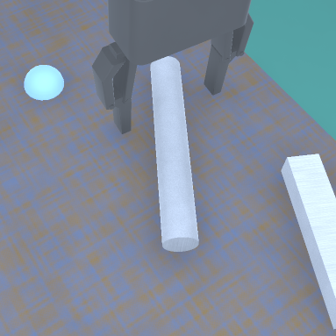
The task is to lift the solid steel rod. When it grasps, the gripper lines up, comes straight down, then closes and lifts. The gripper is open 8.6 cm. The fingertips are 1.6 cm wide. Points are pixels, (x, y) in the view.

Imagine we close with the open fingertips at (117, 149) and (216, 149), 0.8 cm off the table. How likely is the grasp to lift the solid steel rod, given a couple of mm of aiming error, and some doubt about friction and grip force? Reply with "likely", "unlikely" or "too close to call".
likely
